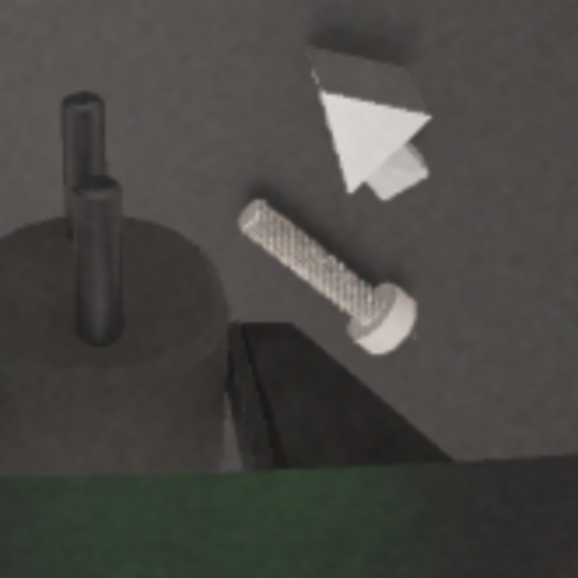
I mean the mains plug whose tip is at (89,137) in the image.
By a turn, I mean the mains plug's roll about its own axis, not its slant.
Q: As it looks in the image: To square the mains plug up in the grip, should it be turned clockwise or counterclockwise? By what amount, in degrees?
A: clockwise, 3°
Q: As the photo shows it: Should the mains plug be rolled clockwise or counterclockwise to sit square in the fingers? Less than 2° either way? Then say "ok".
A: clockwise
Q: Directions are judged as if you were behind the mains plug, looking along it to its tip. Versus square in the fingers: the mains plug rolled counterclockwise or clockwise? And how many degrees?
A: clockwise, 3°
